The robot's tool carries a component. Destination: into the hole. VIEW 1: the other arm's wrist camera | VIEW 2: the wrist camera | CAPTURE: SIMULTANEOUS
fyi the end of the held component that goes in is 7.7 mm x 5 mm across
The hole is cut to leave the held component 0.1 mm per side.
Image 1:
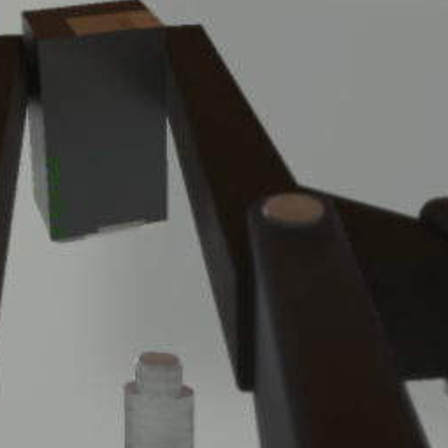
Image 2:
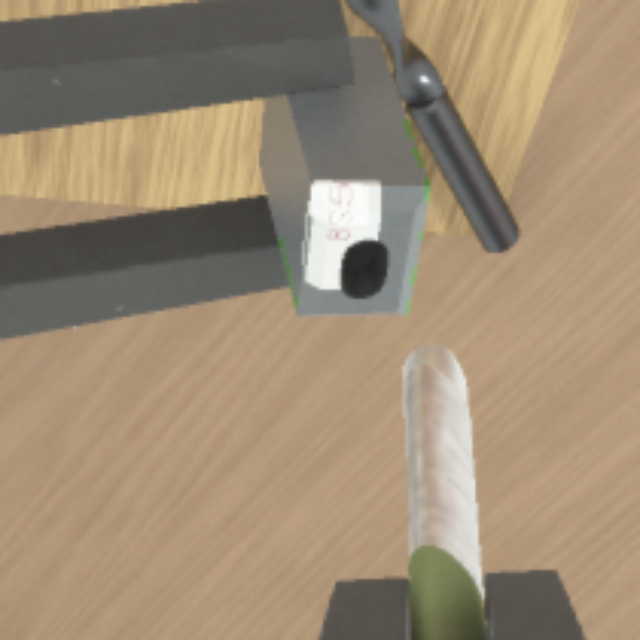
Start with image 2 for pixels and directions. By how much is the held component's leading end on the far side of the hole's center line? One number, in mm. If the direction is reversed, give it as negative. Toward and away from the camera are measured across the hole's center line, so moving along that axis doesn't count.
-8.8

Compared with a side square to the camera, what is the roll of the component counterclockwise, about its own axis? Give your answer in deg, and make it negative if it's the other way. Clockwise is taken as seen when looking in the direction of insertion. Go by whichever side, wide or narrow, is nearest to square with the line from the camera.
+15.8

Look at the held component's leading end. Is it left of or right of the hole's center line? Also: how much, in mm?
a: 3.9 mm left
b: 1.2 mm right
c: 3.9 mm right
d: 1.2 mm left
c

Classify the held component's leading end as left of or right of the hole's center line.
right

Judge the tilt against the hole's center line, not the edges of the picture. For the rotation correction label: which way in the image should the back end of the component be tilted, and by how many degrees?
Right, 10.3°

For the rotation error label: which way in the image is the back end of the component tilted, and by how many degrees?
Left, 10.3°

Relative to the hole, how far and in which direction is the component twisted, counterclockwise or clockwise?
It's twisted 27.4° counterclockwise.

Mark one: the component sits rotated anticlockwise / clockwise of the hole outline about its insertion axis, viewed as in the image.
anticlockwise
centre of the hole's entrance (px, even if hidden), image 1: (94, 221)
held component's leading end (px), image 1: (158, 359)
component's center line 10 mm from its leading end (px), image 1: (159, 415)
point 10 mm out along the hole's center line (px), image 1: (97, 278)
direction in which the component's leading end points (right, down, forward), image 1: [-0.01, -0.99, -0.17]
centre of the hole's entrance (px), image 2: (364, 269)
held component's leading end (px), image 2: (435, 368)
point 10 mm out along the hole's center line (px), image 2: (381, 329)
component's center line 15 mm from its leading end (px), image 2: (441, 488)
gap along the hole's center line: 27.6 mm
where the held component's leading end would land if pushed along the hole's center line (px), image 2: (379, 194)
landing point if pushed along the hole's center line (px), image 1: (155, 208)

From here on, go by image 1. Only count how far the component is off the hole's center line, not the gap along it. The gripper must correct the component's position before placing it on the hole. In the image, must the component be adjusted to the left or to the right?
To the left

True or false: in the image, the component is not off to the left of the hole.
True

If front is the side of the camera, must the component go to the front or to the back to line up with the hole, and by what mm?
To the front, 2.9 mm.

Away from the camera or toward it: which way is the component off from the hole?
away
